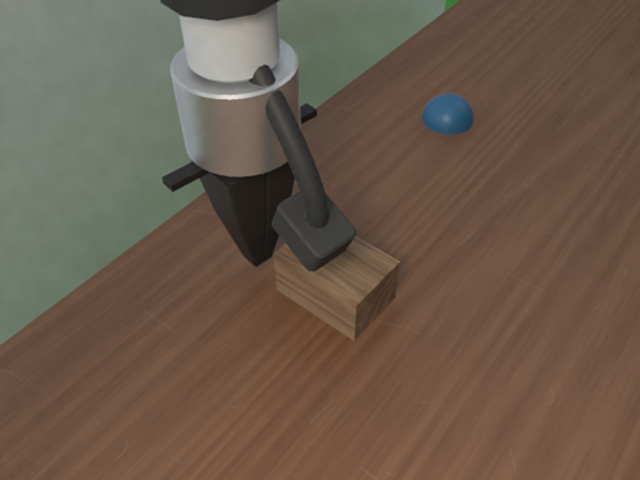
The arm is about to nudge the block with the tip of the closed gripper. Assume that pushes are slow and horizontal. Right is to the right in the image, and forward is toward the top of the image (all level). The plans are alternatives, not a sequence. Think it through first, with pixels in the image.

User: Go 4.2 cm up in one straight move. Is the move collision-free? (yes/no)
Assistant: Path of the gripper's tip: [257, 257] to [253, 217]
Height above the table: 1.2 cm to 5.5 cm
Nothing is in the way.
Answer: yes

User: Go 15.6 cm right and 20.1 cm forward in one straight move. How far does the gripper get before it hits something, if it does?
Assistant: Path of the gripper's tip: [257, 257] to [431, 103]
Height above the table: 1.2 cm to 1.2 cm
After 23.3 cm, a finger hits the dome at [431, 112].
Answer: About 23.3 cm
